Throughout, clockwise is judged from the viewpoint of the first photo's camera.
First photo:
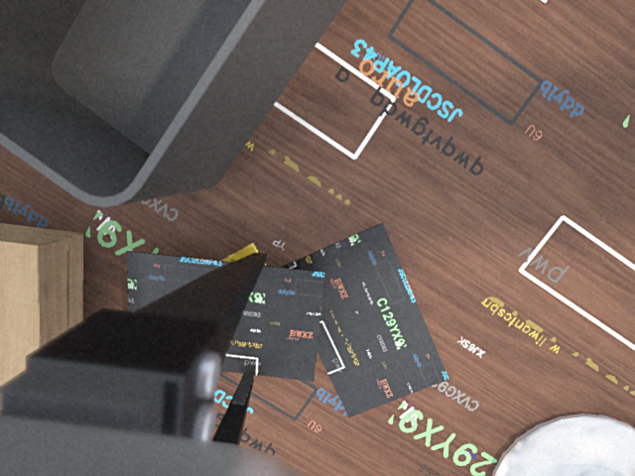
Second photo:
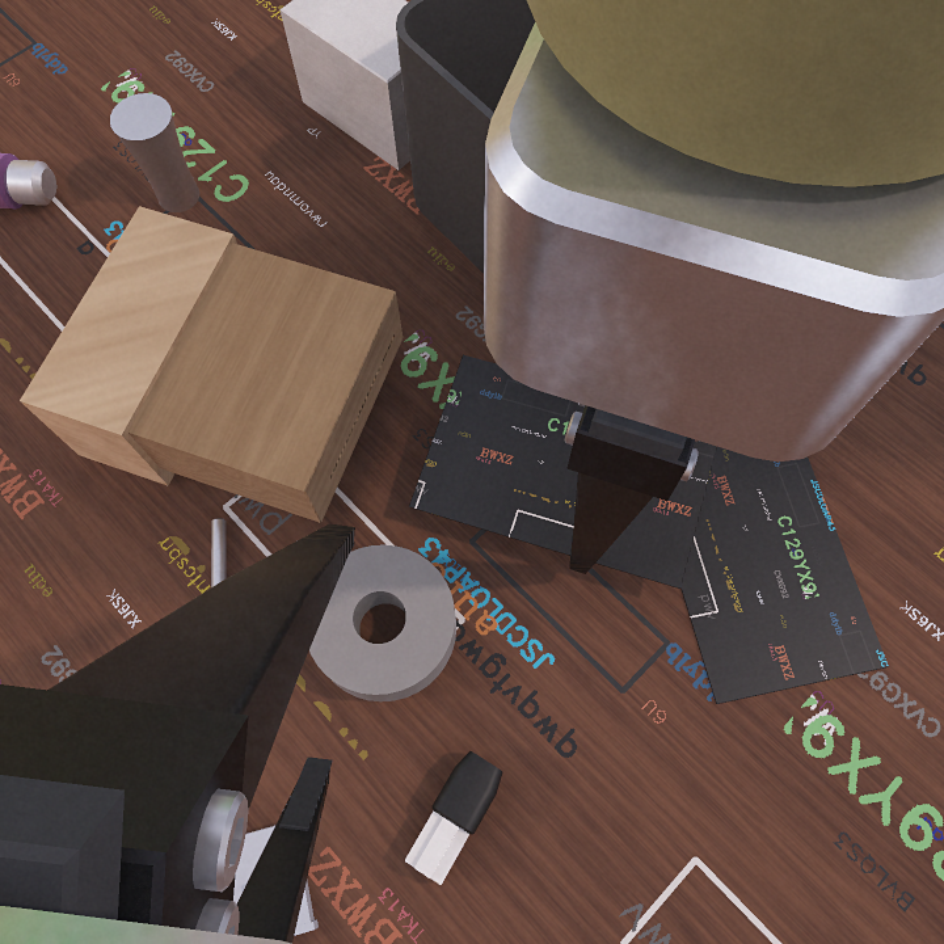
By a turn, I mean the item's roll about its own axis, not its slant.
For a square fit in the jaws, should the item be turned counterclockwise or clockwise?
clockwise
